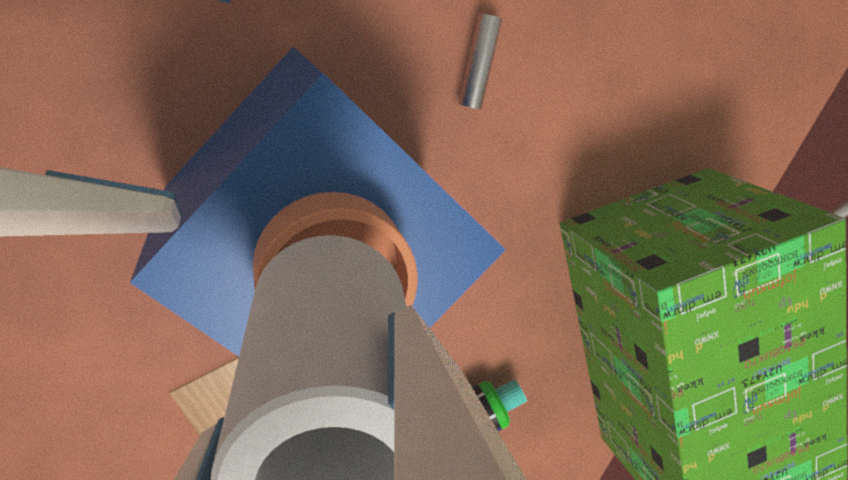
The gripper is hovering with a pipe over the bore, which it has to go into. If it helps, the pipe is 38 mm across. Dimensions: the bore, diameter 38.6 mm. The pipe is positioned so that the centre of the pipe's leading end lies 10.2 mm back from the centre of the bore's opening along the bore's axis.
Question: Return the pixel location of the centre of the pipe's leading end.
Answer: (329, 305)
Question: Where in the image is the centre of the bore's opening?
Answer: (338, 287)
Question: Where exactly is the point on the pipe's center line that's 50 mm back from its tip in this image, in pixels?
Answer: (330, 425)
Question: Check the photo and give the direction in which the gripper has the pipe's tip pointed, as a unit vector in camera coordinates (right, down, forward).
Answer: [-0.13, -0.36, 0.92]
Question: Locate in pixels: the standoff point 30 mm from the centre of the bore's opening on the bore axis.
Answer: (357, 339)
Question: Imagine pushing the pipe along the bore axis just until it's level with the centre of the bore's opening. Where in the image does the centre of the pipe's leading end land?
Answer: (325, 289)
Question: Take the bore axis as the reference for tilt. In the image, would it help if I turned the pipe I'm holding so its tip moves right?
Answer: No
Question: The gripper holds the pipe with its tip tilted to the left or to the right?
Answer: The tip is tilted to the right.
